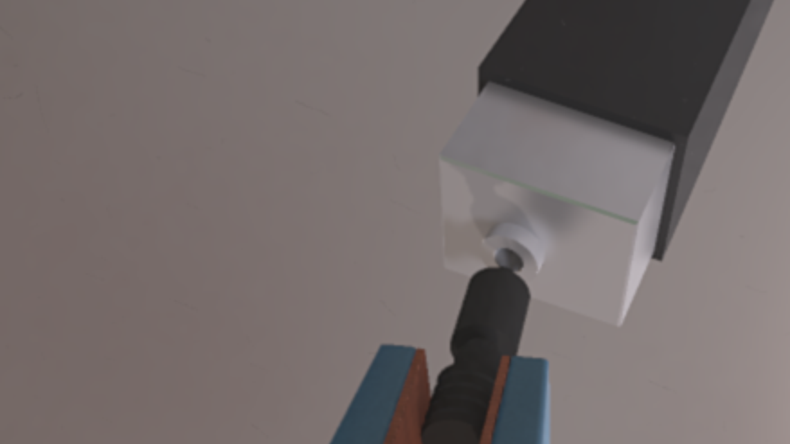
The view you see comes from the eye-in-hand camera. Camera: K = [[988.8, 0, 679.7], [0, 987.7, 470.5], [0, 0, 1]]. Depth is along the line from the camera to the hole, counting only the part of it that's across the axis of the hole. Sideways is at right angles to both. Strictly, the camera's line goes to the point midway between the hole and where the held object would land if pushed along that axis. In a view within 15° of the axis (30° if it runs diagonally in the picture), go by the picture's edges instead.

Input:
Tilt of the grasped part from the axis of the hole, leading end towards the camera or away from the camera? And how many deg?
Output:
Away, 14 degrees
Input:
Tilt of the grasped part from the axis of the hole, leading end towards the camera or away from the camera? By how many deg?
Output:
Away, 14 degrees
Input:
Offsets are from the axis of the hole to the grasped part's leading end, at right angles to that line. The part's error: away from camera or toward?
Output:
Away from the camera.
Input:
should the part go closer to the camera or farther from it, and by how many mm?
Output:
closer to the camera, 1.4 mm
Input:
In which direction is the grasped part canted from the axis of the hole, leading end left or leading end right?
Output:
Left
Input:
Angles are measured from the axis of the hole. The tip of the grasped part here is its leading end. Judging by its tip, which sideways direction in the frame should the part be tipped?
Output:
Right
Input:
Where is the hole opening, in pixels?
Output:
[508, 260]
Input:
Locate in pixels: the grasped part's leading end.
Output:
[503, 277]
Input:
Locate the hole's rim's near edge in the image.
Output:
[513, 251]
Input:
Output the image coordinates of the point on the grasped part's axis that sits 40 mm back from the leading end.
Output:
[465, 415]
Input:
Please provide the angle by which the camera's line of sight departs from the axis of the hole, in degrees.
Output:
49 degrees
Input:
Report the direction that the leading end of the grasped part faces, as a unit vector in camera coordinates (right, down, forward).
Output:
[0.04, -0.72, 0.69]
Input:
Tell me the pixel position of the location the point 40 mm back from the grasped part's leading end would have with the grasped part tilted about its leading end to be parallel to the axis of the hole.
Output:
[418, 430]
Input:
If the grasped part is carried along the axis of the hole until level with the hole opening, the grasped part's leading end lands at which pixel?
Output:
[509, 266]
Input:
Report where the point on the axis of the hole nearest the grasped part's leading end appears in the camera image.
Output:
[502, 271]
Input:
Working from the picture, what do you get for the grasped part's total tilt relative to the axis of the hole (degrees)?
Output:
16 degrees
